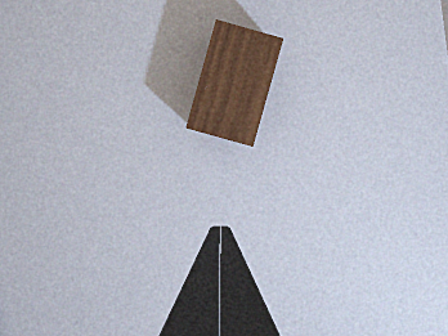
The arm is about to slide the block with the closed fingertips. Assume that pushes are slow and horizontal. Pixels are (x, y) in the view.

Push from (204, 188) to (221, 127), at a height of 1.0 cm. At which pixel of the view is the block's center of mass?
(233, 84)

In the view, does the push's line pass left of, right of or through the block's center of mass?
Through it

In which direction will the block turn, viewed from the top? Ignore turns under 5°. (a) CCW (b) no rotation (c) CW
b
